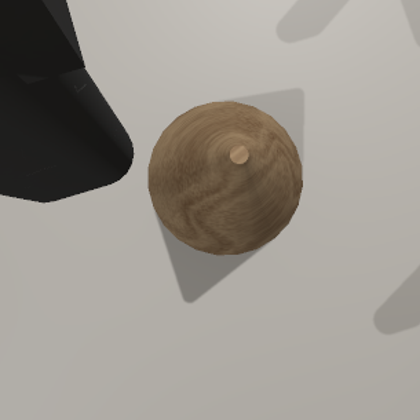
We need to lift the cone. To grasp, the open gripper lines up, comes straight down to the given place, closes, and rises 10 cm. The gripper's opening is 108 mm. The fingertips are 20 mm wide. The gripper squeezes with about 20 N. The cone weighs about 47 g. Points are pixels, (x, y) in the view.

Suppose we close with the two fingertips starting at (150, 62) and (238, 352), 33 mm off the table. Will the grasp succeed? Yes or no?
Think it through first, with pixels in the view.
Way in: clear.
The fingers overlap it by 20 mm from their tips.
They meet a corner or a slope.
That's too steep for friction to hold.
Answer: No
